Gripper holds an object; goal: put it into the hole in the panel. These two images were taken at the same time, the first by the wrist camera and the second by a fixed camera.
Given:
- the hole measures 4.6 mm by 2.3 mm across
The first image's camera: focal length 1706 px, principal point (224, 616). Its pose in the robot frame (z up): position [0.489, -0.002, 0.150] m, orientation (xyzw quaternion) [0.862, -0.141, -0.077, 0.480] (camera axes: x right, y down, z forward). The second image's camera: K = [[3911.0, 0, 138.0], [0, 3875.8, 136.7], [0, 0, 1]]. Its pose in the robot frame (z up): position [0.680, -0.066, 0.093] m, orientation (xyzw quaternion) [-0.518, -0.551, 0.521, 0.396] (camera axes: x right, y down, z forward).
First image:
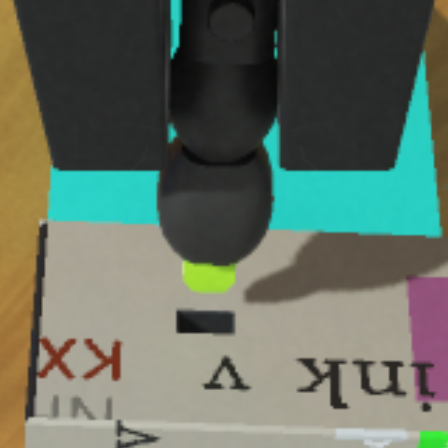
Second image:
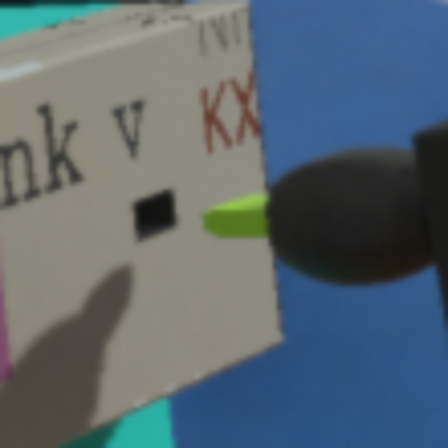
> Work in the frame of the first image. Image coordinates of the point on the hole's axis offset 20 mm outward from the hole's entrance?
(219, 137)
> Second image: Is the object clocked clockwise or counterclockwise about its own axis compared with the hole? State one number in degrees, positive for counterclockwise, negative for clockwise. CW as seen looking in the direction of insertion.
0
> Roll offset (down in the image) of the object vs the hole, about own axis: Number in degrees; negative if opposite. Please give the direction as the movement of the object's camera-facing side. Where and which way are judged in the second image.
0
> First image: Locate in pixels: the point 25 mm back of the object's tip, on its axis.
(227, 35)
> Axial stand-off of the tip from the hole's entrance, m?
0.0040 m
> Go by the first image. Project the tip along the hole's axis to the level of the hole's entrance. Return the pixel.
(205, 320)
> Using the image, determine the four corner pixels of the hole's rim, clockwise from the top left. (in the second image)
(133, 203), (172, 189), (176, 226), (137, 241)
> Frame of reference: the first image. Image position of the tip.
(208, 287)
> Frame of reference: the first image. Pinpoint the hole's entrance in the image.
(205, 322)
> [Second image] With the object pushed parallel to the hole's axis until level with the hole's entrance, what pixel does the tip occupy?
(155, 217)
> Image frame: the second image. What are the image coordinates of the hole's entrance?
(155, 214)
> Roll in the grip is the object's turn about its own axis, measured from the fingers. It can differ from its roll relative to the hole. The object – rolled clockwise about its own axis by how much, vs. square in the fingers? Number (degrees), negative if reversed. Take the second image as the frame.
0
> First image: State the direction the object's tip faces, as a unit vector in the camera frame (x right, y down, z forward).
[-0.06, 0.53, 0.85]
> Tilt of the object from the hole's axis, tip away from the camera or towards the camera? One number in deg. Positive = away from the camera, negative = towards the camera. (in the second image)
0
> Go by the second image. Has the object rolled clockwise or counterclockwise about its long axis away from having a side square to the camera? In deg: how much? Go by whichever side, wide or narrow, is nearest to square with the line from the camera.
Hard to tell from this view: somewhere between 4° clockwise and 24° counterclockwise. A closer look or another angle would help.
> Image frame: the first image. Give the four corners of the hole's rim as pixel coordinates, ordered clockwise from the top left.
(177, 310), (233, 312), (233, 333), (177, 331)
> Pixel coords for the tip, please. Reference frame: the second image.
(213, 217)
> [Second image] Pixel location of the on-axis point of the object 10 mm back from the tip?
(363, 216)
